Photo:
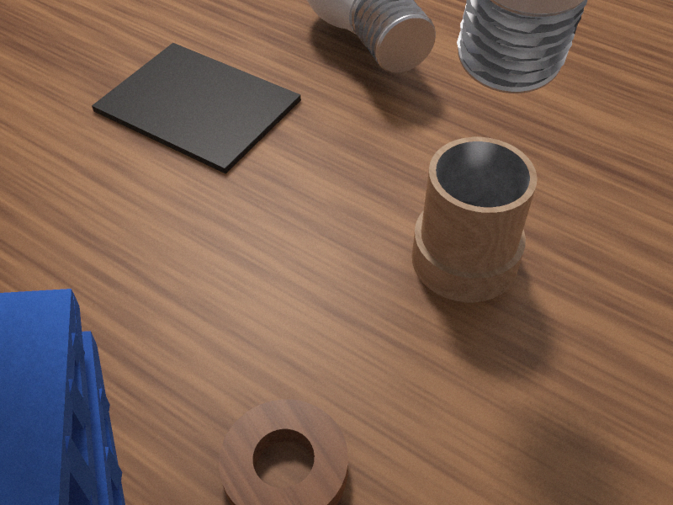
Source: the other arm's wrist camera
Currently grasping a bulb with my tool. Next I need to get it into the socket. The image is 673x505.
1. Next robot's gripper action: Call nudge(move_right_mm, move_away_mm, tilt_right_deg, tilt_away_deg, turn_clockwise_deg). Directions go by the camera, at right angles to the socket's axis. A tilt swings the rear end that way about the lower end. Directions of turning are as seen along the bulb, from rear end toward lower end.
nudge(-0.5, 1.1, -3, 12, 0)
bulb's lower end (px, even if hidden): (509, 54)
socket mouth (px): (482, 173)
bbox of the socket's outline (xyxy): [435, 141, 529, 207]
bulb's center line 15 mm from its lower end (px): (523, 7)
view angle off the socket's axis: 46°
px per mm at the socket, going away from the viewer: 2.4
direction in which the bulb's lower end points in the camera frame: [0.02, 0.45, 0.89]
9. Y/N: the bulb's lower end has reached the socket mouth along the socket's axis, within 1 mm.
no
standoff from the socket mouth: 0.0411 m
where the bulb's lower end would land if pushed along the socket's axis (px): (483, 176)
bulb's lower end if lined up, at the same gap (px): (507, 51)
